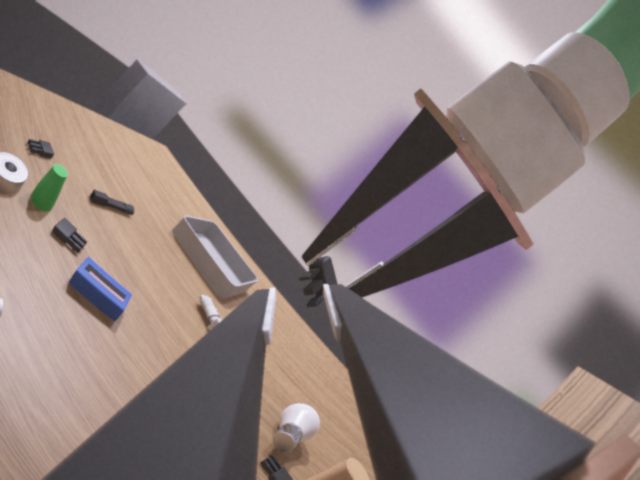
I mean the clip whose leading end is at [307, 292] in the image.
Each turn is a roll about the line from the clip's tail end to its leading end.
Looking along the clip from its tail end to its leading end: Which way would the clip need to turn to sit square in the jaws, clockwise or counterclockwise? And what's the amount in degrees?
24 deg clockwise
